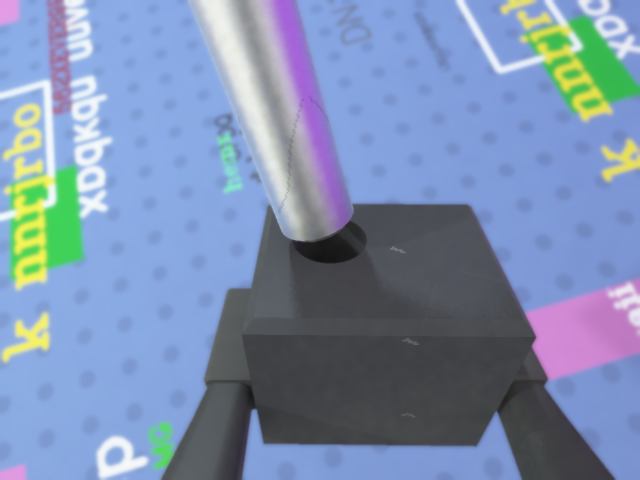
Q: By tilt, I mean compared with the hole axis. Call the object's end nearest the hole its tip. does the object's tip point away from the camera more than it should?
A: no
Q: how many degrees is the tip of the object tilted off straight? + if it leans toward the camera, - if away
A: +3°
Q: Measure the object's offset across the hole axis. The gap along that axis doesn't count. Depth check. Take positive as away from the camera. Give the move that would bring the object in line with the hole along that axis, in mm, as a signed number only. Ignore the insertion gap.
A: +1.3
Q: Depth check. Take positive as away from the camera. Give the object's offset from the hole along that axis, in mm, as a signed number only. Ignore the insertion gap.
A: -1.3
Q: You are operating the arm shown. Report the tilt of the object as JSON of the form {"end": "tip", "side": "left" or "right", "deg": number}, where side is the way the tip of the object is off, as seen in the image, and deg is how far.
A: {"end": "tip", "side": "right", "deg": 16}
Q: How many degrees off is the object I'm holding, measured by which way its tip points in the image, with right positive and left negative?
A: 16°
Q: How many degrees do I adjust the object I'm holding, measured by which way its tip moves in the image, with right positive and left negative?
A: -16°
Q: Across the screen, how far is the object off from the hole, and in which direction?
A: 1.6 mm to the left
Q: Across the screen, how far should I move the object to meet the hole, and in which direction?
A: 1.6 mm to the right
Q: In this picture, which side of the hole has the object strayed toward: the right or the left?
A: It has strayed toward the left.
